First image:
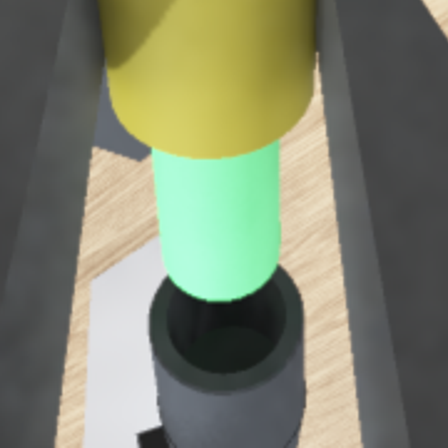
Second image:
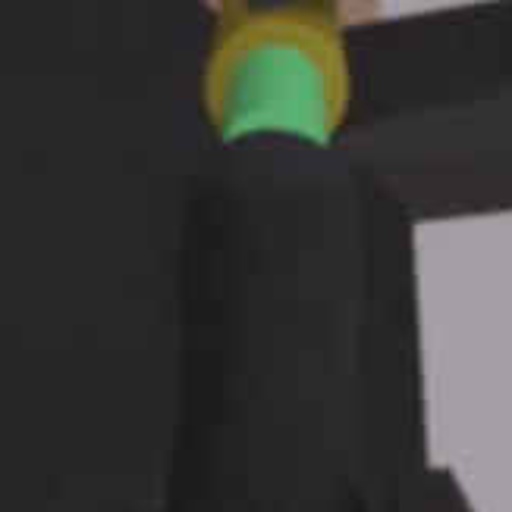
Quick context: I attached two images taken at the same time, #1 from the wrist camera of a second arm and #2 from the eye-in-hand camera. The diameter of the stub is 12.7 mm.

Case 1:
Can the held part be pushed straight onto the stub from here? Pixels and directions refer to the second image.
Yes. It's lined up and straight, so slide it straight on.
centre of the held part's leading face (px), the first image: [226, 314]
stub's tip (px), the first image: [221, 245]
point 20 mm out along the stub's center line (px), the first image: [227, 355]
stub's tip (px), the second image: [273, 160]
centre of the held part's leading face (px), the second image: [271, 204]
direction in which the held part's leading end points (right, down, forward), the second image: [0.01, -0.56, 0.83]
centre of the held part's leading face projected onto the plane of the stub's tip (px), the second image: [273, 161]
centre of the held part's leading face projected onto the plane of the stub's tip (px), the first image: [222, 244]
